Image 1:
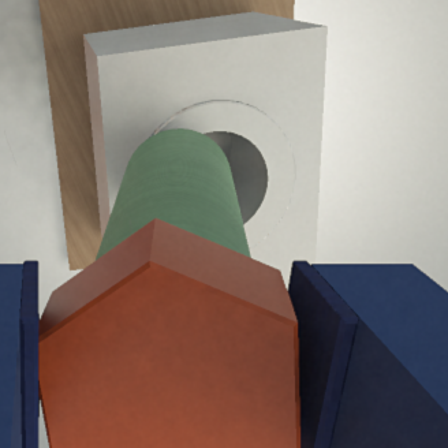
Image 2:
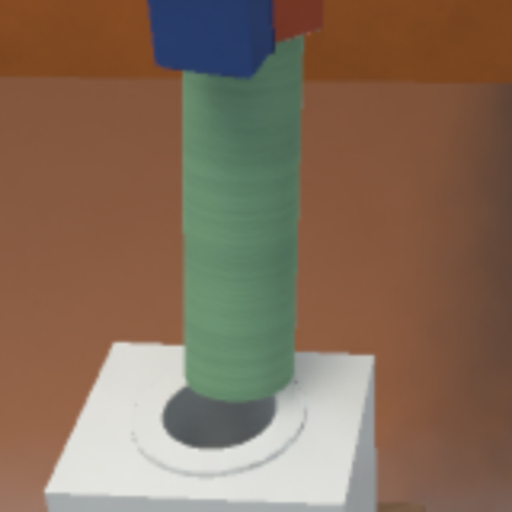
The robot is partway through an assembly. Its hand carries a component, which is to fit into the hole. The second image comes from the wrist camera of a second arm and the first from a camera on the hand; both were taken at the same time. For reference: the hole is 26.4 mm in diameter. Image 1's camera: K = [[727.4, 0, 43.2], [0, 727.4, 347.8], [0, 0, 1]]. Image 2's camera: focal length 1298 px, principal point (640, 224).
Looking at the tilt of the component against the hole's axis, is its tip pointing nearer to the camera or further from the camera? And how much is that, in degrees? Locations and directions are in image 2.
Nearer, 9 deg
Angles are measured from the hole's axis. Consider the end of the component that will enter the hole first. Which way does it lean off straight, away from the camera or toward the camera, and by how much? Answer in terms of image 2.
Toward the camera, 9°
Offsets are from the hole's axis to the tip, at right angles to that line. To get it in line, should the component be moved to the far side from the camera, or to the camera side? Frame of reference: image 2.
To the camera side, 8.6 mm.
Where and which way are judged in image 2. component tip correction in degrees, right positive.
5
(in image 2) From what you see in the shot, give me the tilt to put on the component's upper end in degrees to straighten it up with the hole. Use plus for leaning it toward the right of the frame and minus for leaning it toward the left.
-5°
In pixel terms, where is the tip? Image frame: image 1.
(176, 182)
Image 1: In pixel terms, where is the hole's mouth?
(214, 185)
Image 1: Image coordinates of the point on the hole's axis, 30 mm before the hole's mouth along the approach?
(244, 222)
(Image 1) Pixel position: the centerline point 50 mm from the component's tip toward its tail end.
(173, 248)
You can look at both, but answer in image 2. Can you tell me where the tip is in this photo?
(239, 373)
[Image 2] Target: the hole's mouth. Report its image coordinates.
(220, 411)
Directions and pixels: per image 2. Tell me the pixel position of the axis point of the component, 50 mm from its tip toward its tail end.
(241, 184)
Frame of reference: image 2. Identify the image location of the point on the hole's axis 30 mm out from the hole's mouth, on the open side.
(209, 311)
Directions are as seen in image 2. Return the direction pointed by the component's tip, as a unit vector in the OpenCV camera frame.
[-0.13, 0.91, 0.40]
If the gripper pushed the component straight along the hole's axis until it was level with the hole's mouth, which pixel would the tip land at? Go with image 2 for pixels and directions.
(240, 384)
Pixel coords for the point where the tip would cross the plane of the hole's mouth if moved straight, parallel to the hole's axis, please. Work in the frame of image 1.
(174, 179)
